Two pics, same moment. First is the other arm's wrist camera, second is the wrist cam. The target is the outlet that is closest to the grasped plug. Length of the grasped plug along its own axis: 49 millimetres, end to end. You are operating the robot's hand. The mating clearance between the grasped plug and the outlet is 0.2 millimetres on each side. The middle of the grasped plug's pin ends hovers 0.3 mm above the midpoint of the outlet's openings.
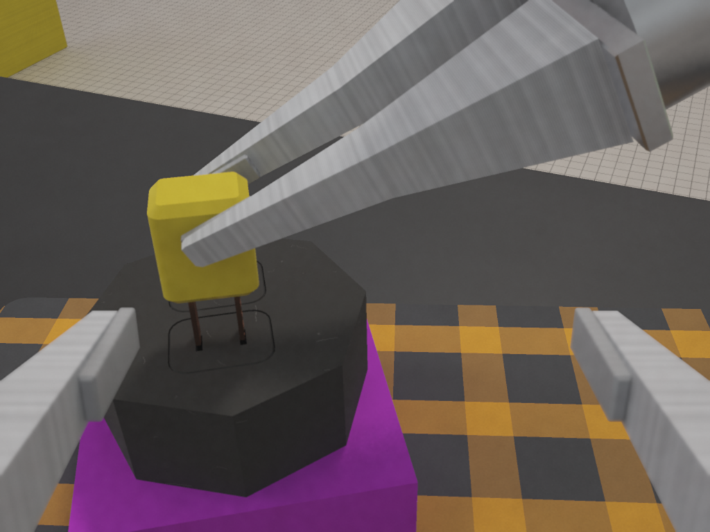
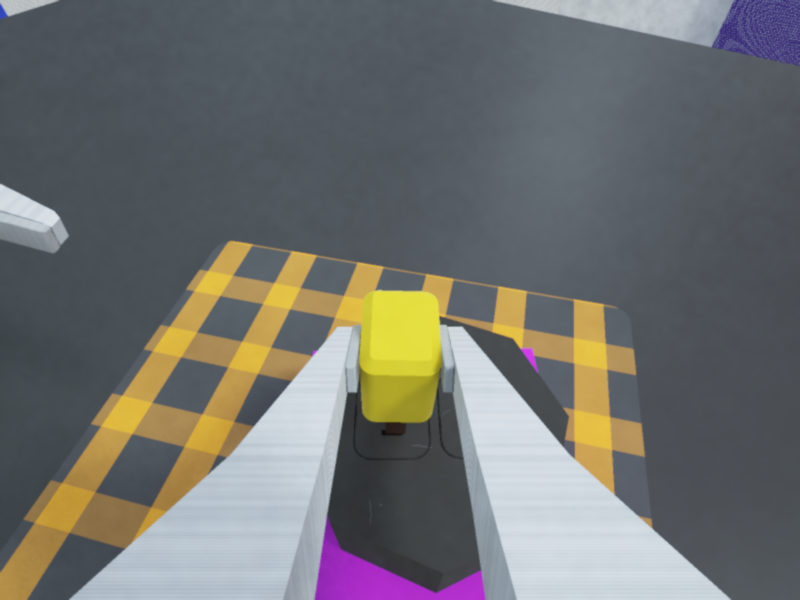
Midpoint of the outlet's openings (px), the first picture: (220, 340)
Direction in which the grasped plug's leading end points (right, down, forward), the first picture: [0.02, 0.83, 0.56]
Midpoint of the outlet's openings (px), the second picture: (391, 414)
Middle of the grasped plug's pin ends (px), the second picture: (395, 413)
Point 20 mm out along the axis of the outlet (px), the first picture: (211, 285)
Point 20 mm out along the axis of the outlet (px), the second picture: (391, 383)

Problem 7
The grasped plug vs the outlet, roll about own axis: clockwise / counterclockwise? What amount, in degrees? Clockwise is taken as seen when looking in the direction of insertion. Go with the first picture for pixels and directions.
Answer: 1° clockwise
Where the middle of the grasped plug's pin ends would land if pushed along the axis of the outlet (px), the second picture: (395, 413)
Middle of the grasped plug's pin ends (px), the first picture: (220, 336)
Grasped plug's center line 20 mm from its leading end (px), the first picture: (211, 281)

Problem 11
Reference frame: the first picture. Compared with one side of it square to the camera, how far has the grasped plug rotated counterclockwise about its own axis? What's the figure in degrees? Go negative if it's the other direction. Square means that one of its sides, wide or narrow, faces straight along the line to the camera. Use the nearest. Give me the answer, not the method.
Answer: -4

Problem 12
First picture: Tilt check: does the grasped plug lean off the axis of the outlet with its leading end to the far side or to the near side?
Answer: Near side
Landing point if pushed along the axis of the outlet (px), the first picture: (220, 337)

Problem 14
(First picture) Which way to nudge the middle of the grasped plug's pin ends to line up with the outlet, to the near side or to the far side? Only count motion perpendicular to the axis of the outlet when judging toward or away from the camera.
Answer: Near side

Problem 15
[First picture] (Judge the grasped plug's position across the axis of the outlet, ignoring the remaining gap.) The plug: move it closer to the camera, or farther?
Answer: Closer
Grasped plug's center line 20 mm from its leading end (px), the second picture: (397, 383)

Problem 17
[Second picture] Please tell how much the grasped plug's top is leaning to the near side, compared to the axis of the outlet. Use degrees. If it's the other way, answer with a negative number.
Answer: 1
